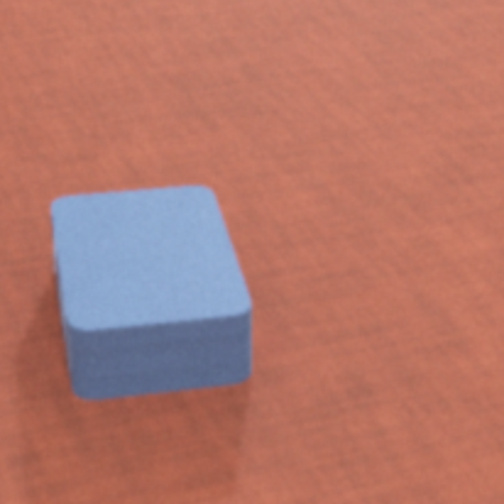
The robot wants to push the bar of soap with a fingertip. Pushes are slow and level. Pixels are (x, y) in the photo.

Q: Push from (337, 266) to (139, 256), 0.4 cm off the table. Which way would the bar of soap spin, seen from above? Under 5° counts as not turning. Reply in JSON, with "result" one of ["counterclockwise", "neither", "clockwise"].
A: {"result": "counterclockwise"}
